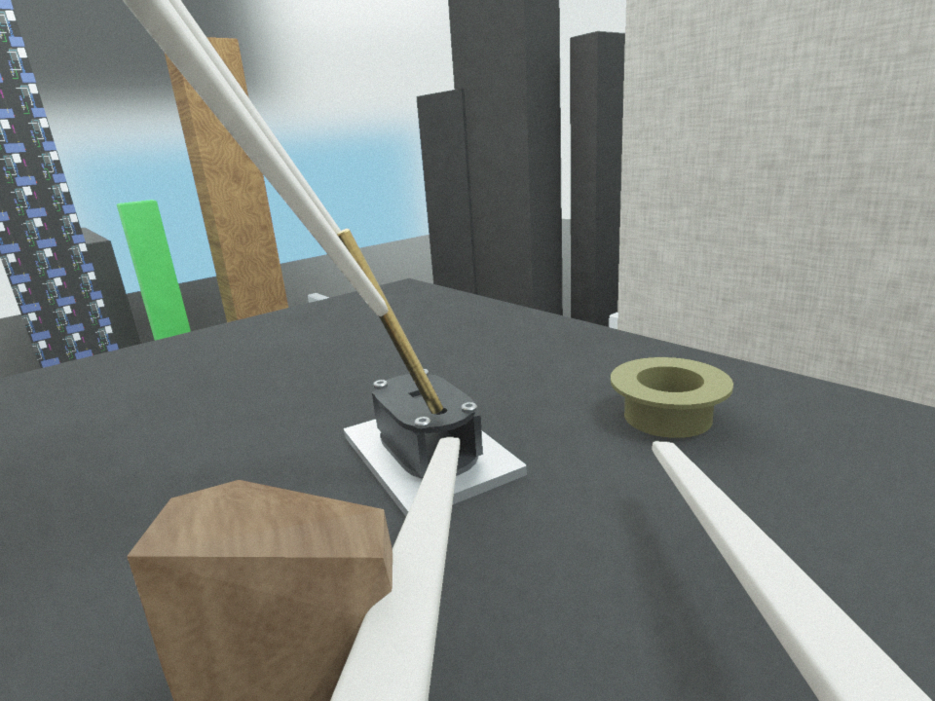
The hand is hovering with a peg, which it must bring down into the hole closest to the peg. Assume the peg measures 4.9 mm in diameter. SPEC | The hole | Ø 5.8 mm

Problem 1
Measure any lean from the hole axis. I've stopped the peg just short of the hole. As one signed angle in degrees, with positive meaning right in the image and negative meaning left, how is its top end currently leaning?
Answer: -20°

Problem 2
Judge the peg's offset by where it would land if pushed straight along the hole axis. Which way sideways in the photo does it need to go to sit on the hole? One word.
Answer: right

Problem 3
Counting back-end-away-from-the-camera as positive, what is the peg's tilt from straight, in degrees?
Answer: -3 degrees

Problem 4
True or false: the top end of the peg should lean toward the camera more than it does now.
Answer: False

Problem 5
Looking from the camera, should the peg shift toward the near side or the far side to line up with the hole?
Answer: Far side

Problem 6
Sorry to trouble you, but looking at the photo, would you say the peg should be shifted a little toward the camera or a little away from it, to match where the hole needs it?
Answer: away
